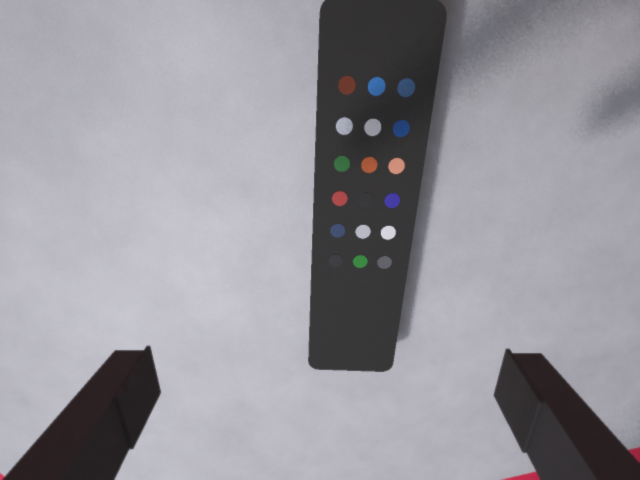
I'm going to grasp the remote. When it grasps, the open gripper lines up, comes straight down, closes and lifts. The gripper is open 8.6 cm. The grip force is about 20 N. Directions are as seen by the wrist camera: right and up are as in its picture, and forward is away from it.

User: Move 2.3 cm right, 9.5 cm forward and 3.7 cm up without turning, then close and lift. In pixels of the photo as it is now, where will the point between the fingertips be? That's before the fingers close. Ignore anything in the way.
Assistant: (368, 230)

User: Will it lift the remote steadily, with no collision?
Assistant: Yes.

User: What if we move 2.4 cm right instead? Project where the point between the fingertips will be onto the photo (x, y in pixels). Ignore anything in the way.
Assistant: (424, 370)

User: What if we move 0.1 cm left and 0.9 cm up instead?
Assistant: (323, 334)

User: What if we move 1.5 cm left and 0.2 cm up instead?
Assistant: (267, 364)

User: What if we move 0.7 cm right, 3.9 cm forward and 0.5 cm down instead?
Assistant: (345, 347)
